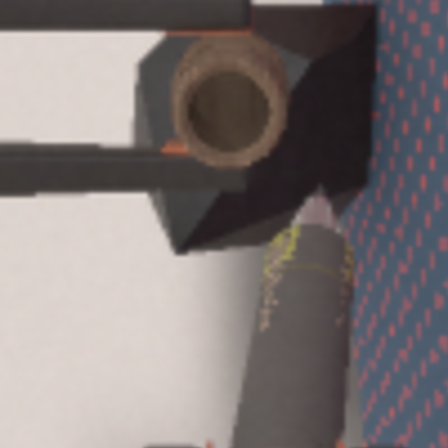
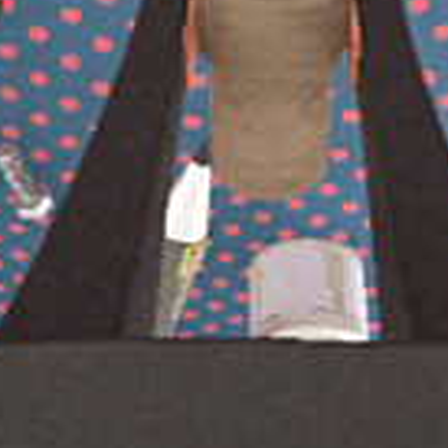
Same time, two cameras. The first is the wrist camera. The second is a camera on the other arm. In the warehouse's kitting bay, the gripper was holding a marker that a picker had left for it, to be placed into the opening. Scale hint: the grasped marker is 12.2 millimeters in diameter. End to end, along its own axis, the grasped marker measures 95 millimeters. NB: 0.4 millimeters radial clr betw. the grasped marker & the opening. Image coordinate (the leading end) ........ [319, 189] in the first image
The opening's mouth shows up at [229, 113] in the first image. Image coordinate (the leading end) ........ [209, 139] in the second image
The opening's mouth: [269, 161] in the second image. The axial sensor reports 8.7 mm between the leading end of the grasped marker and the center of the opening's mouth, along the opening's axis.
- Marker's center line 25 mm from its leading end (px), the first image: [309, 274]
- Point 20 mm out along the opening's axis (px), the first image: [227, 134]
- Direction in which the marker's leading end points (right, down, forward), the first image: [0.09, -0.32, 0.94]
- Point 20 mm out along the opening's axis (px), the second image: [268, 239]
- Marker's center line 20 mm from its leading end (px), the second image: [182, 217]
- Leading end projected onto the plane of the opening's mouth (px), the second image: [207, 103]
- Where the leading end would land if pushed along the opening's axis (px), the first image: [316, 178]
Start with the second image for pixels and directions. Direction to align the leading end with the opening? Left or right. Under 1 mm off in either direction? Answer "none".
Right
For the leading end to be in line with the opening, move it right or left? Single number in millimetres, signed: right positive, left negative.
10
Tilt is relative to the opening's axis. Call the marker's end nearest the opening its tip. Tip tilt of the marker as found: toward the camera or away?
As found, the tip is tilted 6° away from the camera.
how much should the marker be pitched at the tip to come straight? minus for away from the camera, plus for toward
+6°
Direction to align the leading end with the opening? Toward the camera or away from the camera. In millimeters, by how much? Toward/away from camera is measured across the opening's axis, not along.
Toward, 14 mm
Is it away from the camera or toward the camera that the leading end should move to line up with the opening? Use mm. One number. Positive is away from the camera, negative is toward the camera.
-14
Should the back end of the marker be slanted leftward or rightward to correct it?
It should be slanted rightward.
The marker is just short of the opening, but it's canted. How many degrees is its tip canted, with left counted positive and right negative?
-16°
